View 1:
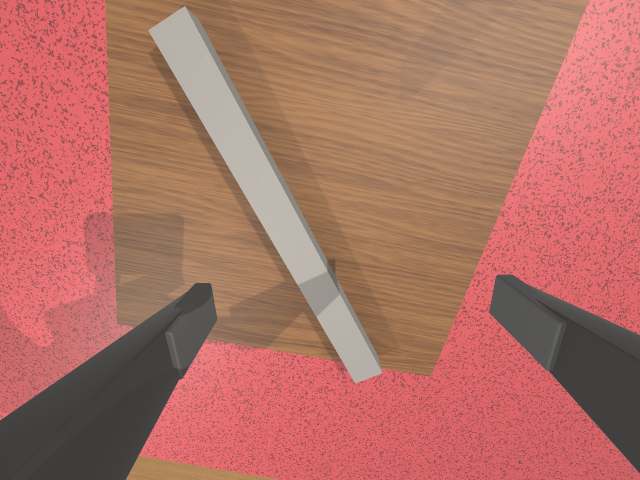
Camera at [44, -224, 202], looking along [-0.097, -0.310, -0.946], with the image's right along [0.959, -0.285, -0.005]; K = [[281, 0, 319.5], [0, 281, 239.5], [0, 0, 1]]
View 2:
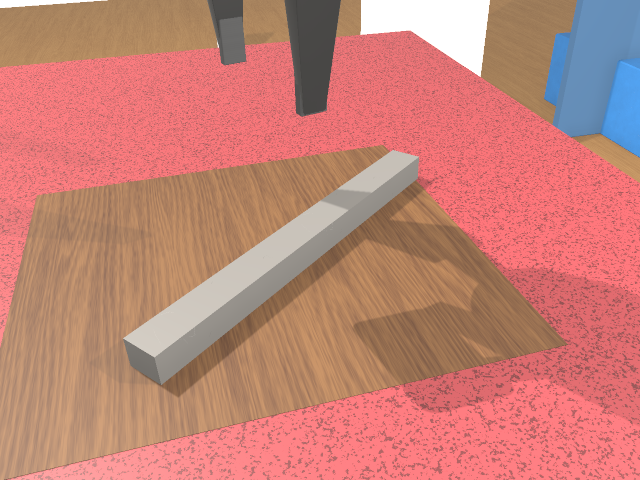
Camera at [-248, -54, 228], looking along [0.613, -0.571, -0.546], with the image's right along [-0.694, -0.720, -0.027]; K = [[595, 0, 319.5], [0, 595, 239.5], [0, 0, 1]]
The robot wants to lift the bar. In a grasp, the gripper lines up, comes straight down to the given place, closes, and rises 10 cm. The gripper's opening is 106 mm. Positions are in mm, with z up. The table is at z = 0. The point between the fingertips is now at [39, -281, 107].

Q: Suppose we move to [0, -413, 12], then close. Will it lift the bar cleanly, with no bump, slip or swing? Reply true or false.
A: false
